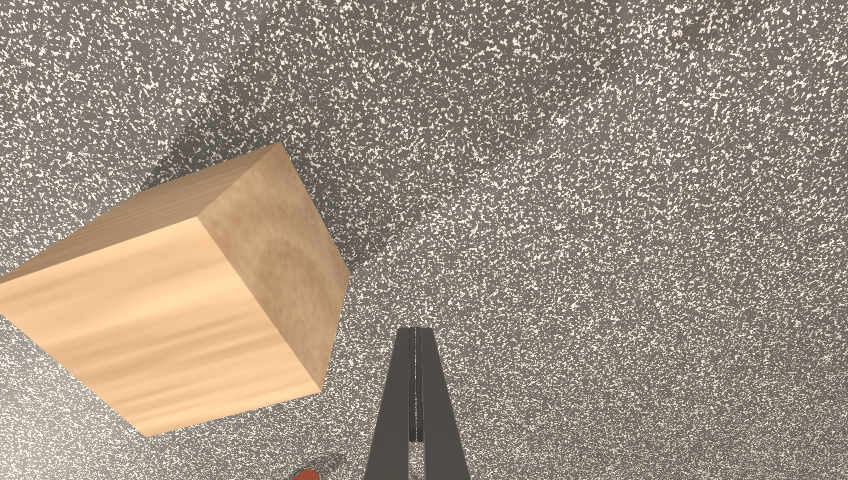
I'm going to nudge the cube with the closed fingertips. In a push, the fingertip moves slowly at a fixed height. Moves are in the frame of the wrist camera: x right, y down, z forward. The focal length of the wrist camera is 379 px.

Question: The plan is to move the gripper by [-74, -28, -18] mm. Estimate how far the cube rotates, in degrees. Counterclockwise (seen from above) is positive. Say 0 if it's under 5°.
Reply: 36

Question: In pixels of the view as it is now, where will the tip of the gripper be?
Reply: [128, 242]

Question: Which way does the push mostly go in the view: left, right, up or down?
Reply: left
